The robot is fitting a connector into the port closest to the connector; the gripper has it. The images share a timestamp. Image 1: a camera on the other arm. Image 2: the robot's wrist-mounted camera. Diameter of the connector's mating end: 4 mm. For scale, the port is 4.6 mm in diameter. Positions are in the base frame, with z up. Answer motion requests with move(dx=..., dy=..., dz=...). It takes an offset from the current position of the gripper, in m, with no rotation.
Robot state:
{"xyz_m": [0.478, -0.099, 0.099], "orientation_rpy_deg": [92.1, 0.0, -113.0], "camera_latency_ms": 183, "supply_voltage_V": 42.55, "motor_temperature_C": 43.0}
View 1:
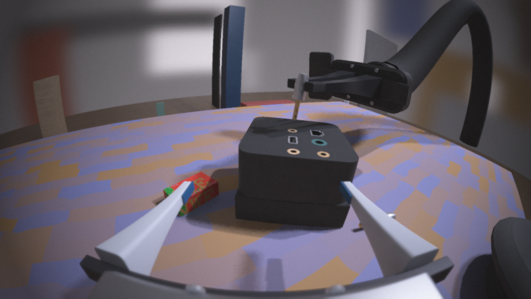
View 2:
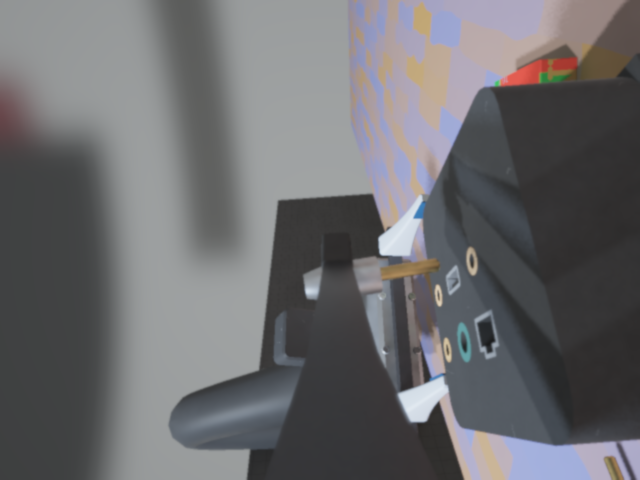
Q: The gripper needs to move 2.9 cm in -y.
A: move(dx=0.000, dy=-0.029, dz=0.000)

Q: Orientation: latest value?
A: [92.1, 0.0, -113.0]

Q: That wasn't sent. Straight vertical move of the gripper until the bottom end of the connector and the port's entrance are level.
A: move(dx=0.000, dy=0.000, dz=-0.010)
